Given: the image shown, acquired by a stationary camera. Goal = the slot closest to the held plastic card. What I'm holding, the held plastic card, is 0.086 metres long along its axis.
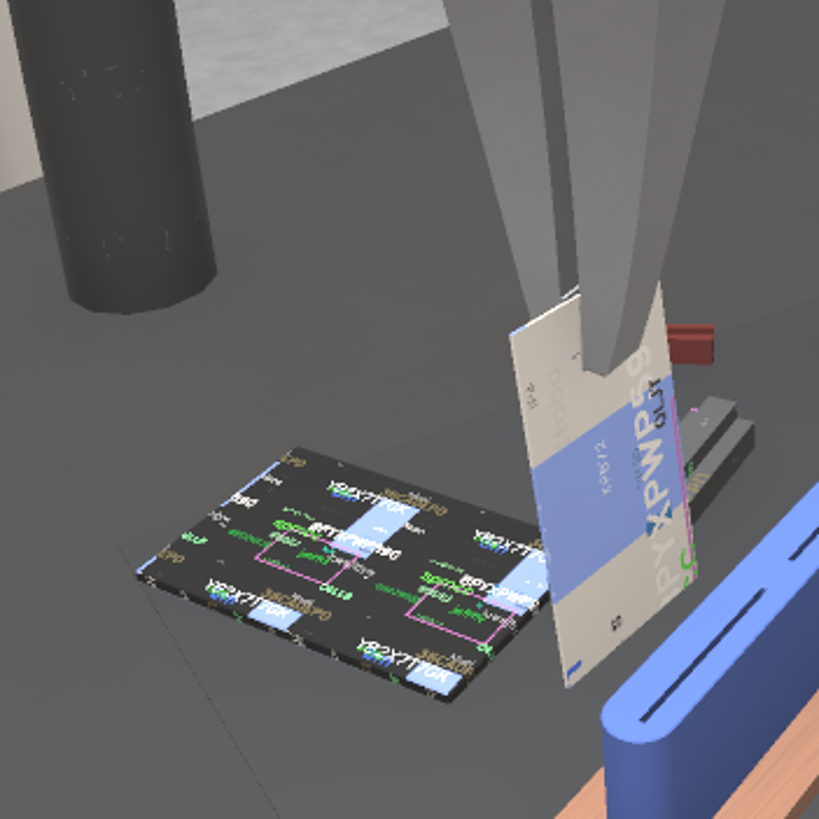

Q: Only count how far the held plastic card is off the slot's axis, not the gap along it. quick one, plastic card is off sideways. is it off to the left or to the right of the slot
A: to the left
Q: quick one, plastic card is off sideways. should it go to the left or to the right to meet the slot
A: to the right
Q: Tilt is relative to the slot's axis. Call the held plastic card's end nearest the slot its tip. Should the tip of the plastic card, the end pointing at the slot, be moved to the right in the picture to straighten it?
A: No
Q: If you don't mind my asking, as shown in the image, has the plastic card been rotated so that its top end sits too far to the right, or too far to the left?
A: Its top end sits 5° too far to the left.
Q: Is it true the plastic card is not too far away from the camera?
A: No
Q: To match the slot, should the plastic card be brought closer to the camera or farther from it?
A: Closer
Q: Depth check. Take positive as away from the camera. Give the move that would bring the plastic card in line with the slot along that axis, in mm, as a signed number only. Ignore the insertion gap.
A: -4
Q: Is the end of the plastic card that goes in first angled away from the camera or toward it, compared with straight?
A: toward
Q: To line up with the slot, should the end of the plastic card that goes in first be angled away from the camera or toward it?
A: away
